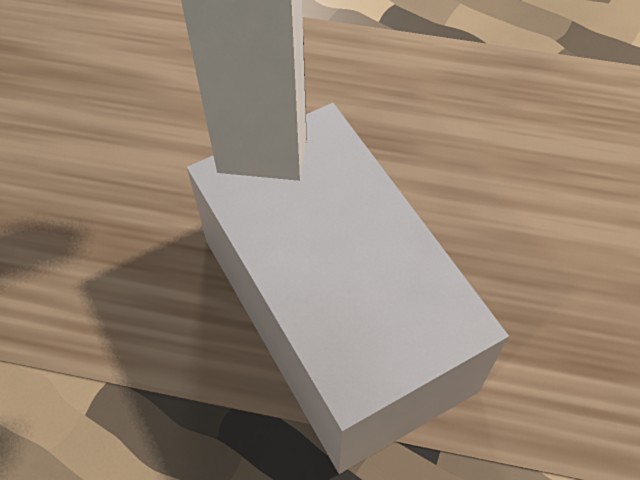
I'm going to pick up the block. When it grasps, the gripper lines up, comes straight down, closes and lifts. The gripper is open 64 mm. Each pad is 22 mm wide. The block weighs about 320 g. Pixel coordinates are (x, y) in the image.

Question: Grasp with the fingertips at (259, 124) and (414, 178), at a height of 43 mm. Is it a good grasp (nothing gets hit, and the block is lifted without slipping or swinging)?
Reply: No

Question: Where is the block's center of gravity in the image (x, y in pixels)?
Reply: (335, 282)
